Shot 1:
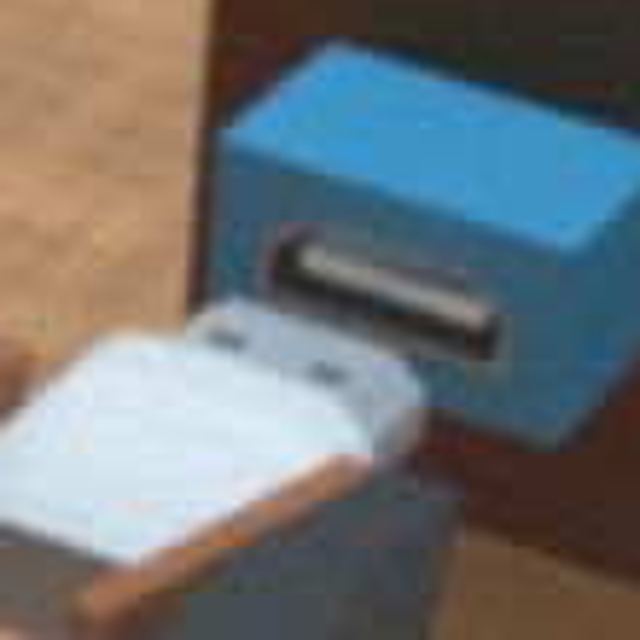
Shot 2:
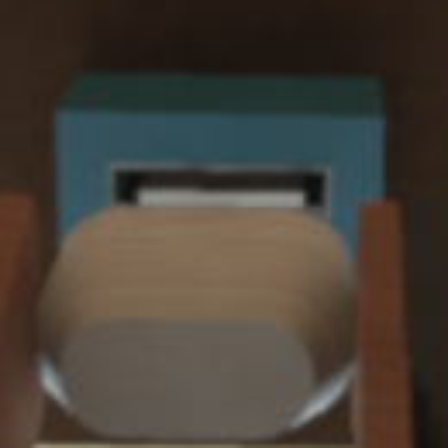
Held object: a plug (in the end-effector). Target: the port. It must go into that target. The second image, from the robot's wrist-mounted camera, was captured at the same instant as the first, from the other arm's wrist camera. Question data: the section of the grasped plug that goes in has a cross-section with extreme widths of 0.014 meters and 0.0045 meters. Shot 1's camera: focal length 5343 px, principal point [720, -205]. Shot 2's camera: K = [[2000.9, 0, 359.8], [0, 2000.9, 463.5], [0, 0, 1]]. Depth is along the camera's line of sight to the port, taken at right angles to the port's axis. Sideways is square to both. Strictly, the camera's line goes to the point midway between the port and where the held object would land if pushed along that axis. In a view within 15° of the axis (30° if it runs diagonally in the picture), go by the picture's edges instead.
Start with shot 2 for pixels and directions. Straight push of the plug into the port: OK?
Yes. It's lined up and straight, so push it straight in.
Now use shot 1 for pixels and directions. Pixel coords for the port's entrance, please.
[384, 291]
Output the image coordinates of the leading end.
[311, 359]
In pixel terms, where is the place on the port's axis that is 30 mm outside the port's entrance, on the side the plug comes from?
[114, 540]
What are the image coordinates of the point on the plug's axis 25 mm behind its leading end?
[77, 574]
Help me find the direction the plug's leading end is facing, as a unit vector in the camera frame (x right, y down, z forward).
[0.40, -0.34, 0.85]
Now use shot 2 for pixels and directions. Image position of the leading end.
[214, 238]
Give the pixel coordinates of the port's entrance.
[220, 205]
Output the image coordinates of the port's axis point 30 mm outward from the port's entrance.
[193, 344]
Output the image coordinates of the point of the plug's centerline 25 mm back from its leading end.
[189, 366]
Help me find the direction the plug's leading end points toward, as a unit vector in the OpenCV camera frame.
[-0.02, -0.37, 0.93]
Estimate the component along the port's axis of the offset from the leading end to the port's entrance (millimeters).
8.6 mm
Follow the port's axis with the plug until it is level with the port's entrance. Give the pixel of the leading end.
[220, 204]
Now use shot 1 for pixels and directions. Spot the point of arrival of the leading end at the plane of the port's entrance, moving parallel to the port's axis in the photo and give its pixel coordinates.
[384, 292]
